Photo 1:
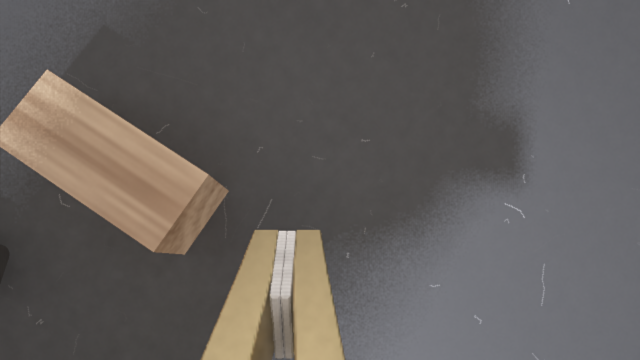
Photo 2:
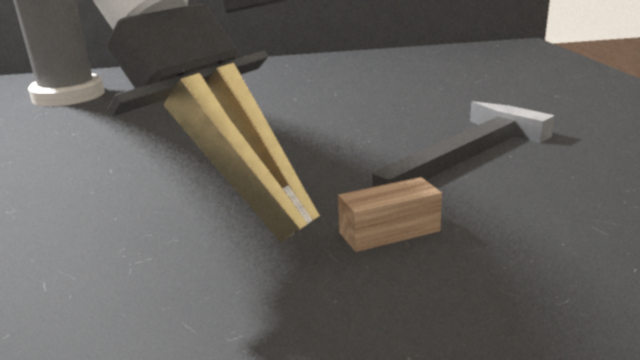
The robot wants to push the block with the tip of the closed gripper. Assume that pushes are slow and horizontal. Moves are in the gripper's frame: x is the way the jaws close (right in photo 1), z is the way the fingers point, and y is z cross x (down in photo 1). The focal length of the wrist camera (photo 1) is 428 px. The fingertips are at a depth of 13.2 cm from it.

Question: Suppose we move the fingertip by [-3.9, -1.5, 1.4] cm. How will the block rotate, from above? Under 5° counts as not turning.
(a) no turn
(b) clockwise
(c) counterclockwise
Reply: a

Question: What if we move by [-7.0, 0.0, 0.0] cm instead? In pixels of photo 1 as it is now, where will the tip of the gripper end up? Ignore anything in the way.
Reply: [62, 260]
